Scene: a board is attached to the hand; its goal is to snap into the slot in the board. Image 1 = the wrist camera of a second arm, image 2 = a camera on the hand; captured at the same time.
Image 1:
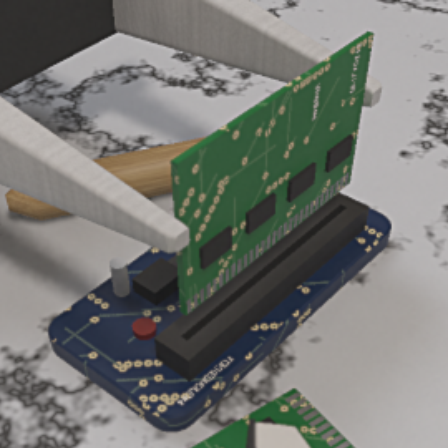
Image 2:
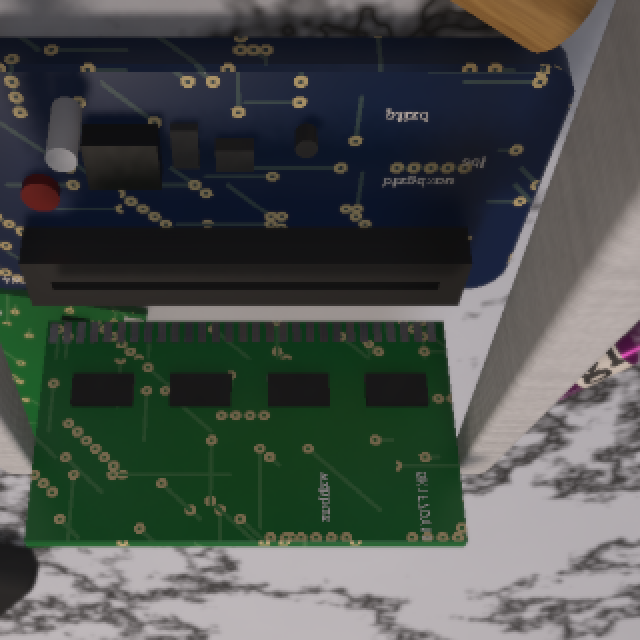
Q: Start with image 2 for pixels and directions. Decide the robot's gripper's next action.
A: It's lined up and straight, so push it straight in.
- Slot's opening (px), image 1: (270, 267)
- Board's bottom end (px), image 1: (272, 243)
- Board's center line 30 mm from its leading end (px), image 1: (280, 120)
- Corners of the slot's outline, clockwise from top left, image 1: (182, 334), (339, 205), (345, 208), (189, 339)
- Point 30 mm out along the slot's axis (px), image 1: (277, 152)
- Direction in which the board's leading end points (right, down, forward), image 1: [0.03, 0.62, 0.78]
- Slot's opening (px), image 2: (245, 285)
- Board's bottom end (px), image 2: (245, 323)
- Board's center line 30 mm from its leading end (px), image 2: (246, 504)
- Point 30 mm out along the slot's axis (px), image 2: (245, 458)
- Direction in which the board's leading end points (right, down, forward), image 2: [0.00, -0.91, 0.42]
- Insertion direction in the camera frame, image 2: [0.00, -0.91, 0.42]
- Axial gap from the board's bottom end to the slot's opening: 7.0 mm
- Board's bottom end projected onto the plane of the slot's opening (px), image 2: (245, 285)
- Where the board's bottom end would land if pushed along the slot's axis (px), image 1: (270, 266)
